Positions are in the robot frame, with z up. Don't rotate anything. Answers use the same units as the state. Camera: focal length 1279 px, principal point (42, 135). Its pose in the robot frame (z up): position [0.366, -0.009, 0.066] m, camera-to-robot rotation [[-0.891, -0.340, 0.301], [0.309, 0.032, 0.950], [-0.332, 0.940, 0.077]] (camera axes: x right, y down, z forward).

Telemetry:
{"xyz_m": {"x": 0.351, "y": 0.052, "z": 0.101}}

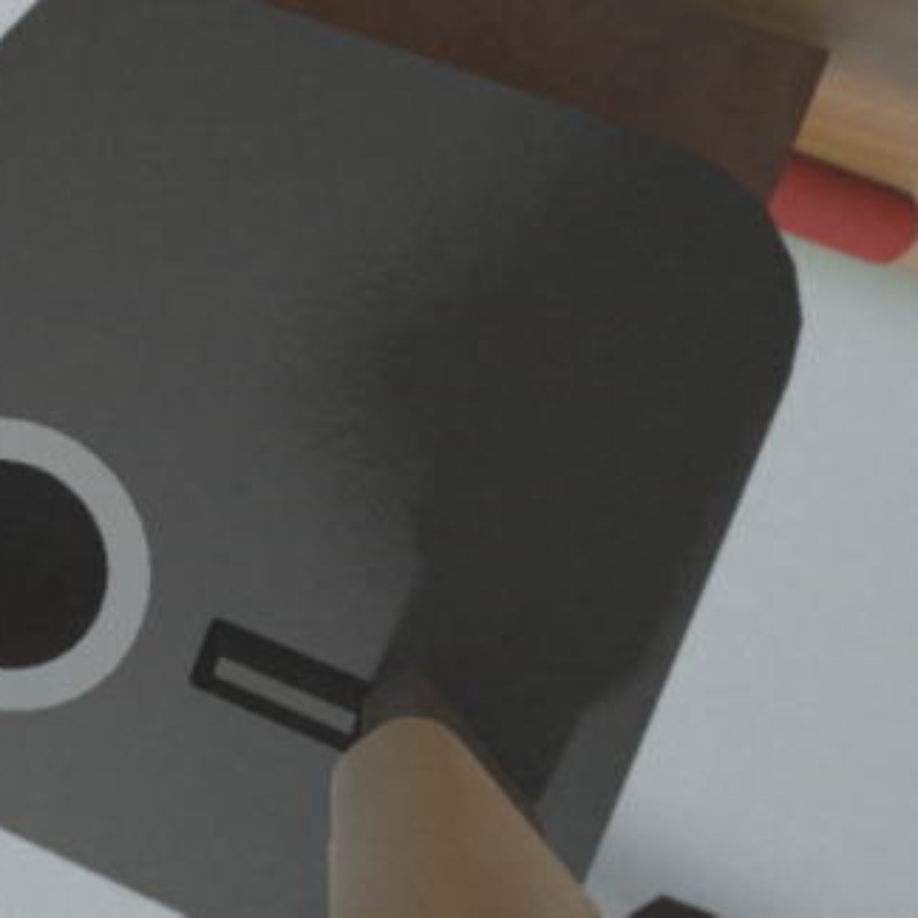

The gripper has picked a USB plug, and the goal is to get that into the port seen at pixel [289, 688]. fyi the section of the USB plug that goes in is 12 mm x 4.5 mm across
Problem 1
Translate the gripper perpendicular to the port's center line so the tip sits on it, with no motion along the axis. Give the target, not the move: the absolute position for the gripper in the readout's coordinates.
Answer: {"x": 0.362, "y": 0.051, "z": 0.101}
